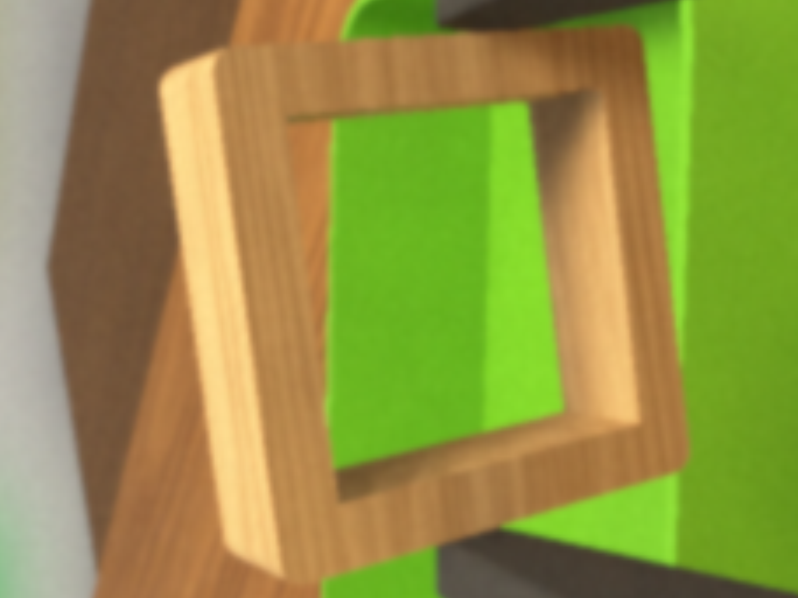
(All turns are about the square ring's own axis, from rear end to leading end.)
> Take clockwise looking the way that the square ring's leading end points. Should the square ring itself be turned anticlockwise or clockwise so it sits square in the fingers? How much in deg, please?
8° clockwise
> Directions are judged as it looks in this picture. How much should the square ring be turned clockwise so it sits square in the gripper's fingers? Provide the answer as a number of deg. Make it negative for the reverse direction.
8
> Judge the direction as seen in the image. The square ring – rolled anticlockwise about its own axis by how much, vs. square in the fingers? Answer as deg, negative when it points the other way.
8
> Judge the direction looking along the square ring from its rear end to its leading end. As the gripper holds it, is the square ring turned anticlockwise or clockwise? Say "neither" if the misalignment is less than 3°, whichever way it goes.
anticlockwise
